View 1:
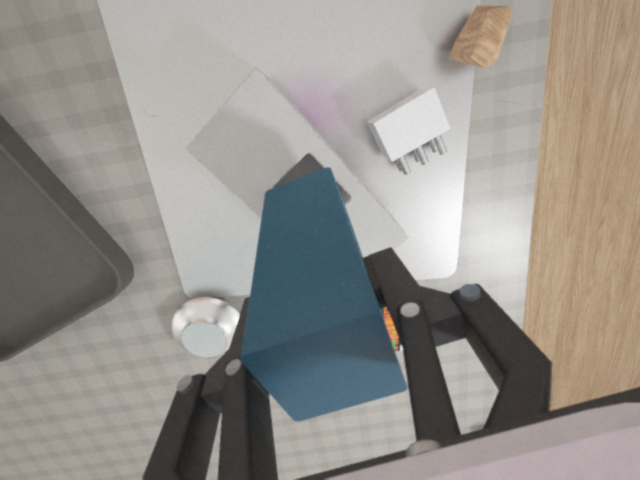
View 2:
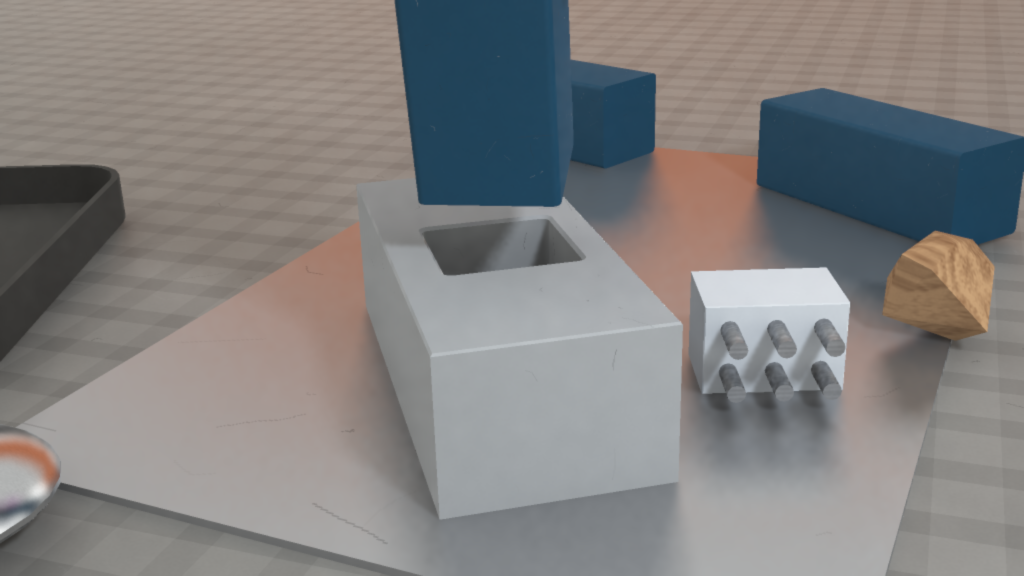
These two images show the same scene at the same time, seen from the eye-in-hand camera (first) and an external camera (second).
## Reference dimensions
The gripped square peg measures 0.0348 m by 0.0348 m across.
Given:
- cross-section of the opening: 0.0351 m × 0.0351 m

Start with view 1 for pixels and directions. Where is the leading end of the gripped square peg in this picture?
(309, 208)

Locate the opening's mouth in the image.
(308, 196)

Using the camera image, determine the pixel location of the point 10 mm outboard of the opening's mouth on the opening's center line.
(307, 201)

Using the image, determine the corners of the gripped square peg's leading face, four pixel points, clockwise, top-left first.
(263, 192), (330, 165), (351, 224), (291, 246)

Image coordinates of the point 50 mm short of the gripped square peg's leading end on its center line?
(317, 270)

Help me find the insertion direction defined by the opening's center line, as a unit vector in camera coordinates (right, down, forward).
[-0.02, -0.38, 0.92]

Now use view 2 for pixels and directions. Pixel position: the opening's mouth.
(499, 243)

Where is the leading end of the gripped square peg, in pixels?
(498, 170)

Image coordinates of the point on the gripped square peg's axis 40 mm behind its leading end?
(487, 18)

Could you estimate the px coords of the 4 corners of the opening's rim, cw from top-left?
(420, 228), (547, 215), (584, 259), (445, 275)

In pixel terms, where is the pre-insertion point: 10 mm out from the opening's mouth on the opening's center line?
(498, 206)

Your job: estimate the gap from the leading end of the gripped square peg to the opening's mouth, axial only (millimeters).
20 mm

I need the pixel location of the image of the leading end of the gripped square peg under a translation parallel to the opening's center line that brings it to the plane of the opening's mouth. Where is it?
(501, 245)

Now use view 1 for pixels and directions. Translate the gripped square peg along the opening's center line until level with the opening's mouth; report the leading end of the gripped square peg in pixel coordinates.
(310, 198)

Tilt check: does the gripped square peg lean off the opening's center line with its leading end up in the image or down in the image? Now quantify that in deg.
Up, 11 deg

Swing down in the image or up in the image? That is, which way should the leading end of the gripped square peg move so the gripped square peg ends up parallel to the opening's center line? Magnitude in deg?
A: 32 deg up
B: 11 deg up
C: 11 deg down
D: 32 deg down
C

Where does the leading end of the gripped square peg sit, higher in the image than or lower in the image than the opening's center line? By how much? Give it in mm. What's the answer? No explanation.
Lower, 1 mm

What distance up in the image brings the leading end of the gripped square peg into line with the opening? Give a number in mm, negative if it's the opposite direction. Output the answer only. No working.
1

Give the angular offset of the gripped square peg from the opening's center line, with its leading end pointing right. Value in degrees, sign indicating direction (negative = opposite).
-4

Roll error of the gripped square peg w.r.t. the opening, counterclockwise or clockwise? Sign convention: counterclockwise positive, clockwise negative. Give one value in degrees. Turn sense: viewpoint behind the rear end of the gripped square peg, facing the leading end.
-22

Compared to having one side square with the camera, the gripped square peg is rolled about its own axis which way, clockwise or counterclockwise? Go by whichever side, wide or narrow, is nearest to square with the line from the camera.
Counterclockwise

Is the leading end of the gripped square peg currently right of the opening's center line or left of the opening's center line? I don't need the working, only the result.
Right

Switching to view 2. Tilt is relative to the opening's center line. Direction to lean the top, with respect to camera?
Away from the camera.

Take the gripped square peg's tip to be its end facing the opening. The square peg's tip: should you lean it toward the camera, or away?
toward

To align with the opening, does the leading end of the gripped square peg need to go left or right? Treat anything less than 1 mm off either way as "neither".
neither
